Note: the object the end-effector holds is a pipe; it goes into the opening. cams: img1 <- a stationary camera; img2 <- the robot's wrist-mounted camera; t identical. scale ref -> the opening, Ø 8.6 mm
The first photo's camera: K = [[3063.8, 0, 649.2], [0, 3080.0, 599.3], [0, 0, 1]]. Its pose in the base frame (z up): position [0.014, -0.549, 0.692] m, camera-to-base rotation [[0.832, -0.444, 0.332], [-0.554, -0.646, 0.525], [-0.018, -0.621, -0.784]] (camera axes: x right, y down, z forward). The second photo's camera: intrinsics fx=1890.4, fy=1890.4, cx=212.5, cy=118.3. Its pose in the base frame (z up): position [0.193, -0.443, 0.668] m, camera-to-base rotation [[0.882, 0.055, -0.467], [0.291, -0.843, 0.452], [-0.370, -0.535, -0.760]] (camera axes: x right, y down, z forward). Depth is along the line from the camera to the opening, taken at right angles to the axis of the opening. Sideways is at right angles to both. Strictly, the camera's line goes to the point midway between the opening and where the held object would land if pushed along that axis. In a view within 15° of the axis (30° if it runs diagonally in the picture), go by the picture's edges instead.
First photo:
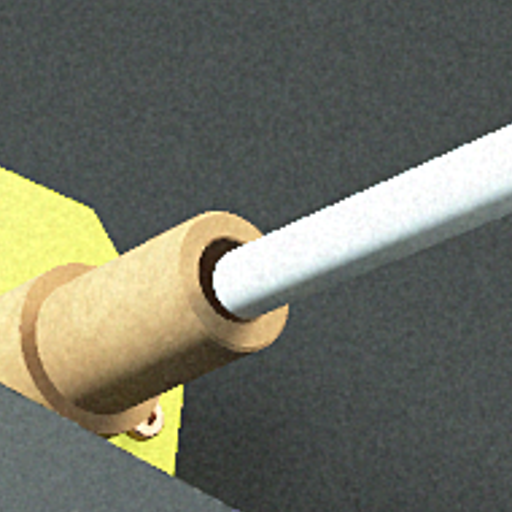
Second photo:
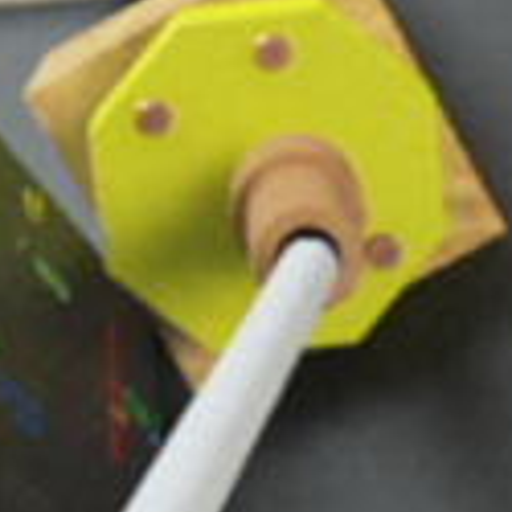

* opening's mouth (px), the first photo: [234, 280]
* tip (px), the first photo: [245, 284]
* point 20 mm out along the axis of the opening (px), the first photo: [366, 216]
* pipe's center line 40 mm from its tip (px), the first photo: [464, 189]
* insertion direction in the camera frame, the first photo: [-0.71, 0.23, 0.67]
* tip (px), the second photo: [310, 267]
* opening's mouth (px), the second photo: [307, 259]
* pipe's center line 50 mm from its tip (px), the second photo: [231, 408]
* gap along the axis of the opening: 0.9 mm
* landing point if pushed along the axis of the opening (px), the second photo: [309, 265]
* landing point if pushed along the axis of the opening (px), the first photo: [239, 286]

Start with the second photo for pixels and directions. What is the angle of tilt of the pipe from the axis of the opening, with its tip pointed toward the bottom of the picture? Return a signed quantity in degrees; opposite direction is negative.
-1.7

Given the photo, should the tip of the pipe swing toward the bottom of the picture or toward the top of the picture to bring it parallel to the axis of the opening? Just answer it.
down

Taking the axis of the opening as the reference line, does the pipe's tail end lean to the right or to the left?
left

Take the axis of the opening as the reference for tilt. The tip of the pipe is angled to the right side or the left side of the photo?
It is angled to the right side.

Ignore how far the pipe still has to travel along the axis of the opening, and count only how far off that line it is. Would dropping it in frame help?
No

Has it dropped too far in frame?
Yes
